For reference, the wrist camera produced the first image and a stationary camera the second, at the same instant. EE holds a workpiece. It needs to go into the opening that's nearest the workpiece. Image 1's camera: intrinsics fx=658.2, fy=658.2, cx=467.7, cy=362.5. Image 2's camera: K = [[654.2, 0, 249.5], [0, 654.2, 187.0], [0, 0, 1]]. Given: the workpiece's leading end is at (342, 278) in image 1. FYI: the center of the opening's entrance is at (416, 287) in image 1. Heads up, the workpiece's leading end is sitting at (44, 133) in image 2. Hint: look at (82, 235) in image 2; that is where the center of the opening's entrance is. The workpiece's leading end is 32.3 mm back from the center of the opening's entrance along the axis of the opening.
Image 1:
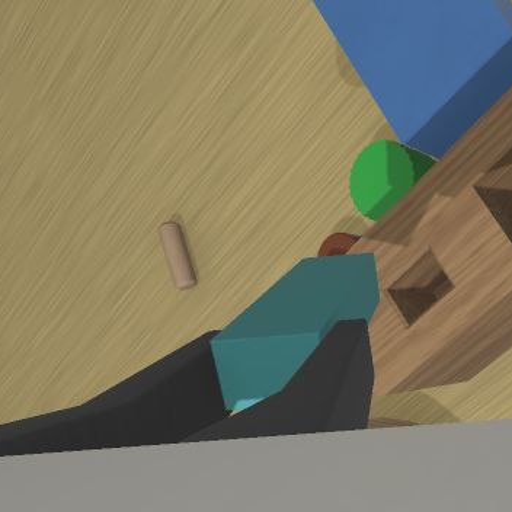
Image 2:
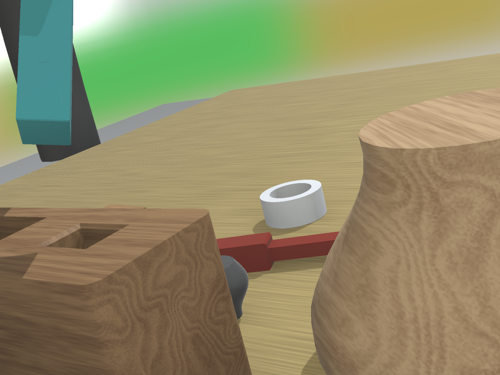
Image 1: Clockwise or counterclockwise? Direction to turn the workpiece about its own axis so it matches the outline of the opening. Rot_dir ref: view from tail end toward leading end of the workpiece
Counterclockwise

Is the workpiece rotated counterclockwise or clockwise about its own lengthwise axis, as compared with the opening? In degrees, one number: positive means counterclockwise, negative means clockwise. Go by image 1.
-35.9

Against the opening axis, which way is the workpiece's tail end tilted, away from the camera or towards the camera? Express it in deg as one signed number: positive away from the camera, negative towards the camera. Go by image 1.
-29.8

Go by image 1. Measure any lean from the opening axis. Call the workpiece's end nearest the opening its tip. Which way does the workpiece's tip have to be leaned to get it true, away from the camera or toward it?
Toward

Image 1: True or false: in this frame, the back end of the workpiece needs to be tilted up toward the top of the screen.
True

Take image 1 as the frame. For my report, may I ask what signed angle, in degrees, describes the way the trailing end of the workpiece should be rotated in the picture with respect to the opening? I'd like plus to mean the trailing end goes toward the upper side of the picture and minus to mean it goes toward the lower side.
+14.5°

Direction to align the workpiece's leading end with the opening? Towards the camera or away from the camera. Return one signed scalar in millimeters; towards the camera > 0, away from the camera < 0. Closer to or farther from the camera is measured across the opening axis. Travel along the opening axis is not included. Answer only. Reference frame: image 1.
+3.9

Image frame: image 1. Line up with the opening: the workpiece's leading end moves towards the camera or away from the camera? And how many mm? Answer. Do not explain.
Towards, 3.9 mm

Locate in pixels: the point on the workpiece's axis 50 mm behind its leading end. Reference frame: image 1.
(299, 335)

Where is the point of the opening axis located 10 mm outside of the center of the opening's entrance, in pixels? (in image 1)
(399, 285)

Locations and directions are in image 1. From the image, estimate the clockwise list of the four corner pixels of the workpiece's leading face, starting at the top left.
(303, 257), (373, 252), (380, 299), (311, 304)

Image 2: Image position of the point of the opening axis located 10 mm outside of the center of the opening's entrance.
(72, 203)

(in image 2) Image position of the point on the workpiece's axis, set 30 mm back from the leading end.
(47, 36)

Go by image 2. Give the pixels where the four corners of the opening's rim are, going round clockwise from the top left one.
(41, 244), (79, 224), (123, 226), (85, 247)

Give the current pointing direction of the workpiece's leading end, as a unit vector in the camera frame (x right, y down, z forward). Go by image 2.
[0.06, 0.96, -0.27]

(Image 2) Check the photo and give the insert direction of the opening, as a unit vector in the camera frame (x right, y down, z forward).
[0.23, 0.94, 0.27]

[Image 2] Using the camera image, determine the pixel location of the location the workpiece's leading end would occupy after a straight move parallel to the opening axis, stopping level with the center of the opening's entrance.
(79, 239)

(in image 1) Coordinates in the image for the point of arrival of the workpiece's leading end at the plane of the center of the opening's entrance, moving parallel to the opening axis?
(406, 284)

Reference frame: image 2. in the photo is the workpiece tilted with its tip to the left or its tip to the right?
left

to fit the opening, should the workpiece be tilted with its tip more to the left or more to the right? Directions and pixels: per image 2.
right

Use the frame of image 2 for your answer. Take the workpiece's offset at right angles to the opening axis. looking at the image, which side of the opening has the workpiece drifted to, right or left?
left

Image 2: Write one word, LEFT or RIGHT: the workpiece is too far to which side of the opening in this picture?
LEFT
